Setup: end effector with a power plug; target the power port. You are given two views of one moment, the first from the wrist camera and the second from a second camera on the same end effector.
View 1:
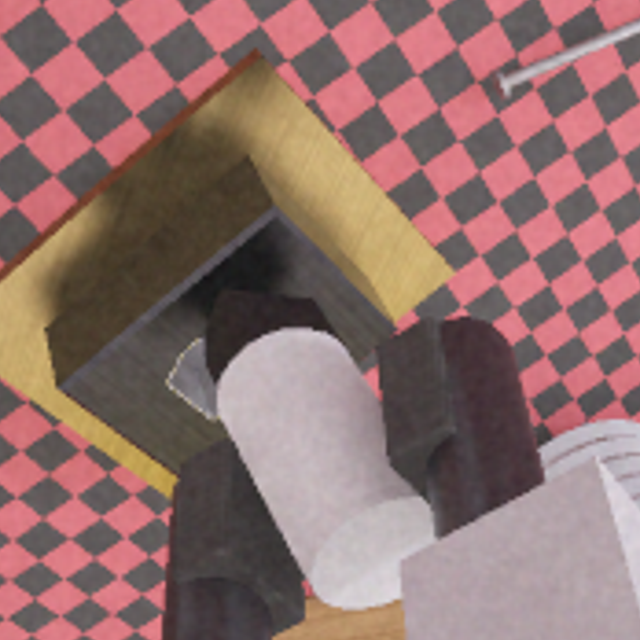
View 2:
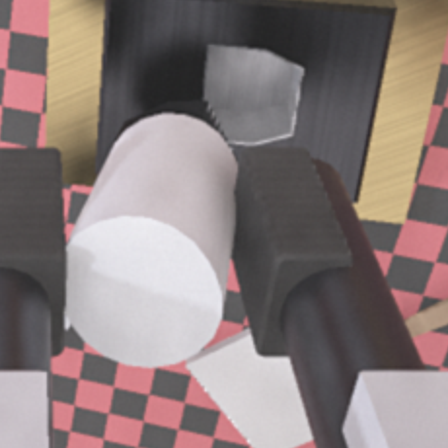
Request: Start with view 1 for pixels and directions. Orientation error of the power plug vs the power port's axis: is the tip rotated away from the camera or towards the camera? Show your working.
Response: Tip at (251, 330)
30 mm back along its center line: (328, 459)
If it were straight, that would be at (308, 459)
The difference has a component of 7.8 px away from the camera
At about 5.24 px/mm, that's 7.8 / 5.24 = 1.5 mm
Its tail end leans asin(1.5 / 30) = 3° that way, so its tip points towards the camera
So: Towards
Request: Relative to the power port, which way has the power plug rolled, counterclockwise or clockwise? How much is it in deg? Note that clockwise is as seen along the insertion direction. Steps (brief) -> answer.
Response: Across its tip, its midline runs from (205, 326) to (296, 334)
Matched to the power port, that would run from (221, 304) to (281, 355)
So it's rolled about 32° counterclockwise
So: 32° counterclockwise
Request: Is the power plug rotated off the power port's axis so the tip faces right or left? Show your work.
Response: Tip at (251, 330)
30 mm back along its center line: (328, 459)
If it were straight, that would be at (308, 459)
The difference has a component of 19.2 px right
At about 7.47 px/mm, that's 19.2 / 7.47 = 2.6 mm
Its tail end leans asin(2.6 / 30) = 5° that way, so its tip points left
So: Left
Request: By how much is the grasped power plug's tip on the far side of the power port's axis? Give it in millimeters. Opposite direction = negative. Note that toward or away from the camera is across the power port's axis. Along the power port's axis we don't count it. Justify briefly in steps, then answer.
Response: View 1: tip at (251, 330), power port at (224, 373)
View 2: tip at (183, 145), power port at (249, 97)
Let g be the gap along the axis, d the offset away from view 1's camera, and s the offset to the right in view 1
s ≈ 6.4 mm
In view 1 it looks -4.6 mm out along the axis: 0.64 g + 0.76 d - 0.02 s = -4.6
In view 2 it looks 7.6 mm out along the axis: 0.4 g - 0.8 d - 0.44 s = 7.6
Solving: g = 5.3 mm, d = -10.4 mm
So: -10.4
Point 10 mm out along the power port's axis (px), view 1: (239, 412)
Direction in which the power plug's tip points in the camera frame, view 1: [-0.41, -0.56, 0.72]
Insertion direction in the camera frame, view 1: [-0.32, -0.56, 0.77]
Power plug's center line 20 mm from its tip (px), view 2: (168, 195)
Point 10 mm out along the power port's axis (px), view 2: (250, 123)
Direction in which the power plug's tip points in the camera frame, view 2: [0.26, -0.35, 0.90]
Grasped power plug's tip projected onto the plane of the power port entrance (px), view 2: (185, 131)
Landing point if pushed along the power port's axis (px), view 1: (243, 310)
